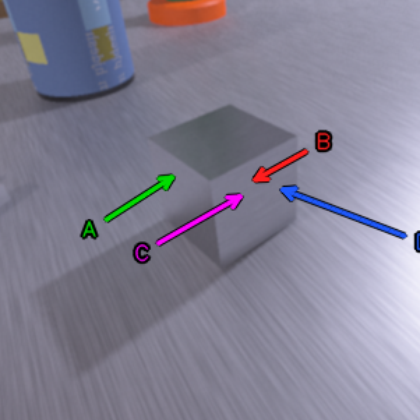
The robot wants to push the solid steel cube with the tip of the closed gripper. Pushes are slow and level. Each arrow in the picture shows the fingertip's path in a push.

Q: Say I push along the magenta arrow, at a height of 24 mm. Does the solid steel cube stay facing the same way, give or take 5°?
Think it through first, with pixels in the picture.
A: The push goes from (158, 243) to (239, 196).
In the picture, it goes mostly right.
The center of mass is at (225, 180). Projected to the push's height, it's at (224, 172).
The push's line passes below the center of mass.
Pushing right, below the center of mass, turns it counterclockwise.
Answer: No.
